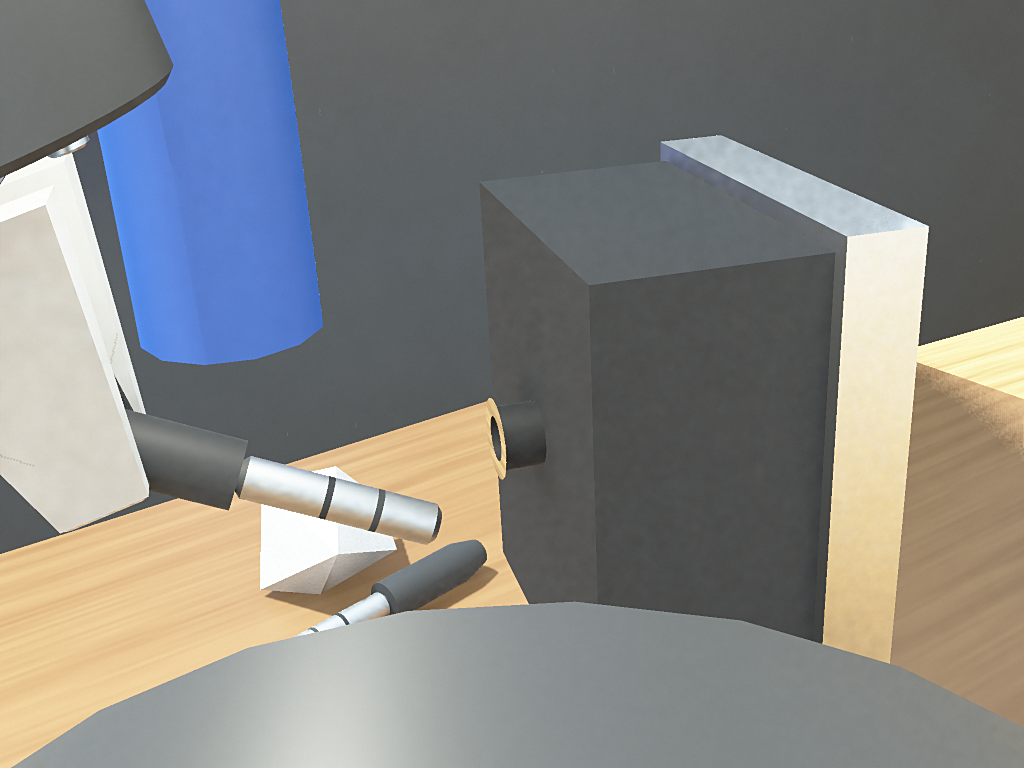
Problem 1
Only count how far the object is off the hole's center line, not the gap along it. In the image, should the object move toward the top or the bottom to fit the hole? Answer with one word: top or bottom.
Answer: top

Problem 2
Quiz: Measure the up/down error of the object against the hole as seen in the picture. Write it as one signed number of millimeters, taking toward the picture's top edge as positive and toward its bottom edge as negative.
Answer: -11.4 mm

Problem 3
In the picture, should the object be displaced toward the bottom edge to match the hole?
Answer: No

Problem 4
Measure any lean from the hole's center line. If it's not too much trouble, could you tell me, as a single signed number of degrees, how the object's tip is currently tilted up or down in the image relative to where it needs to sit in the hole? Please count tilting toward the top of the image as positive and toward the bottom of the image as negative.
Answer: -24°

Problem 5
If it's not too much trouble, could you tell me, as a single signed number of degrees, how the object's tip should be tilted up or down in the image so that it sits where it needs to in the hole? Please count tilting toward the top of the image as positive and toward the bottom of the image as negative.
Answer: +24°

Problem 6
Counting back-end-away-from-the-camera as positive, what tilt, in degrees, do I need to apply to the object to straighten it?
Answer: 3 degrees
